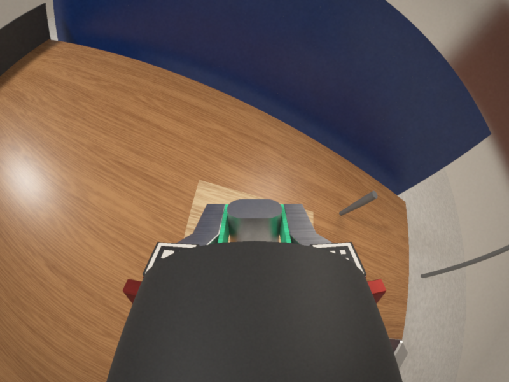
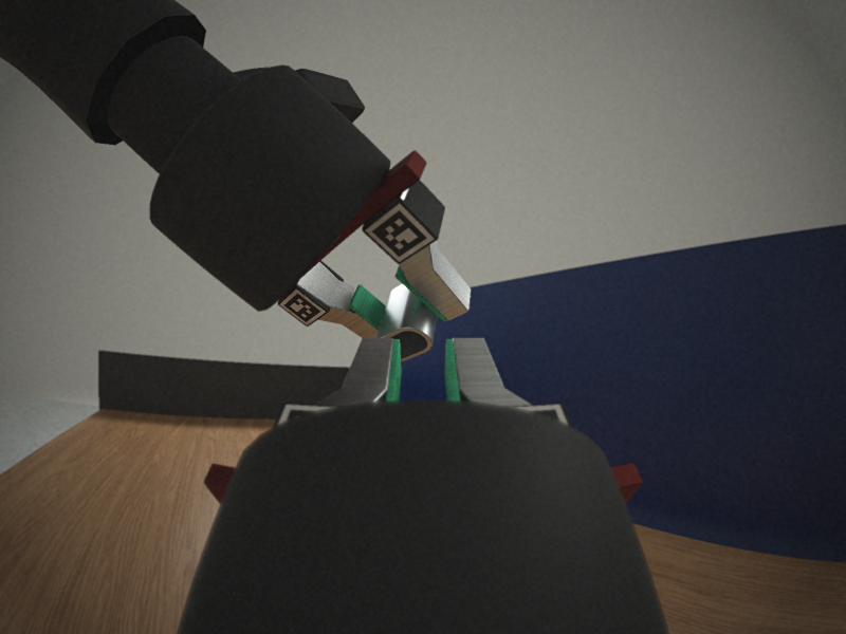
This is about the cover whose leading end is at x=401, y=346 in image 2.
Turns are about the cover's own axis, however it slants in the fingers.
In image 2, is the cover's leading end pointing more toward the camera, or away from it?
Toward
